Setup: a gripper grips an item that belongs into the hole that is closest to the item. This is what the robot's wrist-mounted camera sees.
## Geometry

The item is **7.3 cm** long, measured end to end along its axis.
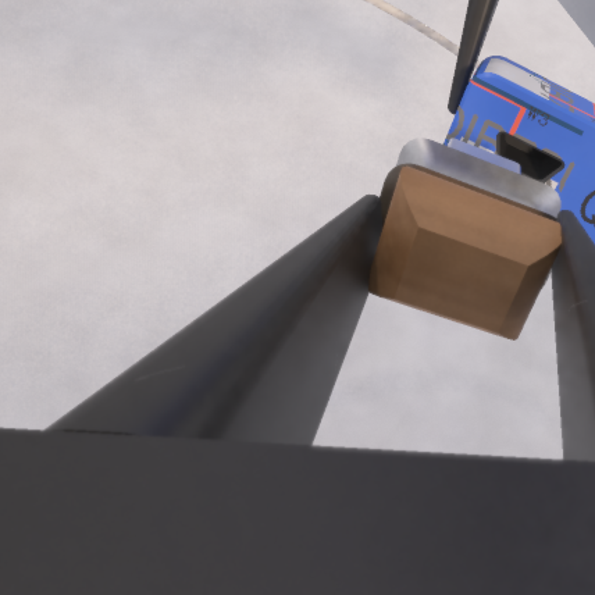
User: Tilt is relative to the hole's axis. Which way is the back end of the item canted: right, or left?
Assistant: It's canted right.
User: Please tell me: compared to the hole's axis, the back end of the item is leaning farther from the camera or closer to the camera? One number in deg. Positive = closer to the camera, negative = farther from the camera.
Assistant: 2.8
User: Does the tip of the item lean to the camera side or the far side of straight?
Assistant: It leans to the far side, by 2.8°.
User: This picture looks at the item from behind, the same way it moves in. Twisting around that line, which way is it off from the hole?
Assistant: Counterclockwise.
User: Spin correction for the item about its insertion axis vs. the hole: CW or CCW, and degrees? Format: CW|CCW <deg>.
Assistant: CW 3.8
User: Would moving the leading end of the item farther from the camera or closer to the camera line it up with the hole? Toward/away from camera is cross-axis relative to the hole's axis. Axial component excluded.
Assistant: Farther
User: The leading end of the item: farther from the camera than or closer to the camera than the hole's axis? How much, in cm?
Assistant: Closer, 0.27 cm
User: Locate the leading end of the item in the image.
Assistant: (481, 163)
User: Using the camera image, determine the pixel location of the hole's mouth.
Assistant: (526, 161)
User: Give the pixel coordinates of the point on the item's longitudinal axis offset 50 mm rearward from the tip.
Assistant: (469, 233)
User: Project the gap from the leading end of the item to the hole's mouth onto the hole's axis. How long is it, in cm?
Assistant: 1.93 cm
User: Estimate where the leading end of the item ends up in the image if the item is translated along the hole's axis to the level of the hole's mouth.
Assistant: (488, 142)
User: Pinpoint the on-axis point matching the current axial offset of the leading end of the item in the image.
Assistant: (522, 183)
